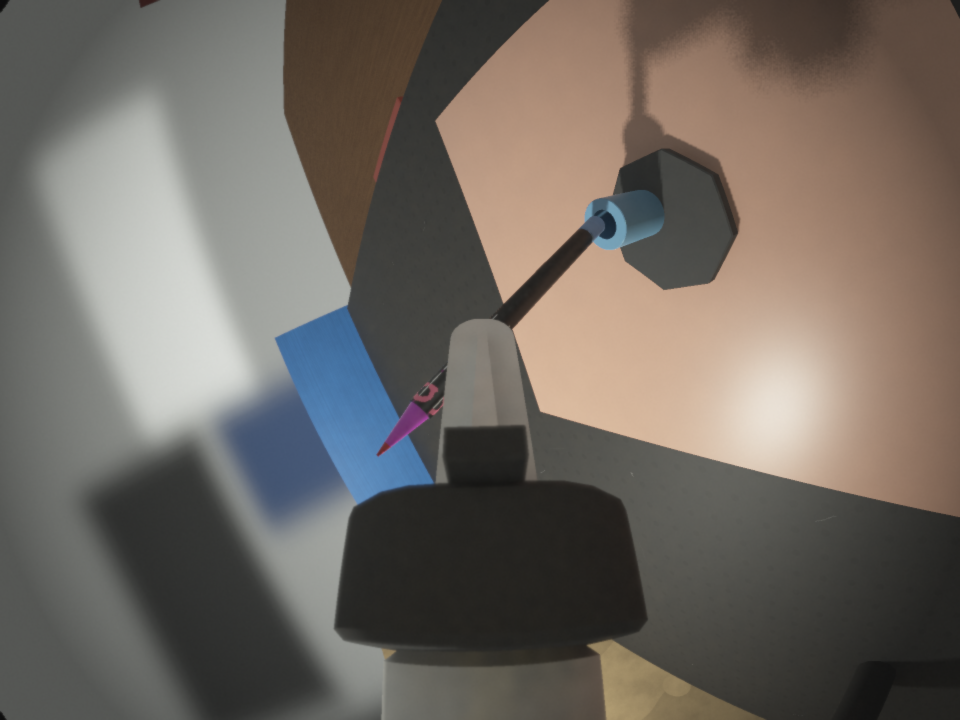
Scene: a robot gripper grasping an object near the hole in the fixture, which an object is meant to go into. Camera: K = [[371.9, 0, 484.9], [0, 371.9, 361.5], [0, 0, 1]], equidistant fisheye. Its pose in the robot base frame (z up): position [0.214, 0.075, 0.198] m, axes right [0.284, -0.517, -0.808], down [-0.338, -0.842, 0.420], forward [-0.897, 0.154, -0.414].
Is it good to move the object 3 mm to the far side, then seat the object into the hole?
No. That move goes the wrong way. Tilt the object's back end 18 deg toward the top of the picture and 4 deg to the far side, pivoting on its leading end. Move the object 3 mm to the near side. Then guide it straight in.
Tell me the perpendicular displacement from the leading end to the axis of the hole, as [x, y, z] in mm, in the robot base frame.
[1.8, -2.7, 0.0]
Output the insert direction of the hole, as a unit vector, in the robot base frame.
[0.00, 0.00, -1.00]
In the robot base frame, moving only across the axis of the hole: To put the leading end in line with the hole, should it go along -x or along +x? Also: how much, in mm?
2 mm +x
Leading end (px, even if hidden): [597, 223]
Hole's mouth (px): [604, 224]
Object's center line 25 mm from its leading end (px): [574, 247]
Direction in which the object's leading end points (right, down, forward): [0.63, -0.68, 0.37]
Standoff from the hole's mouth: 1 mm
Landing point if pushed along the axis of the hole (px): [599, 222]
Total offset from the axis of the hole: 3 mm
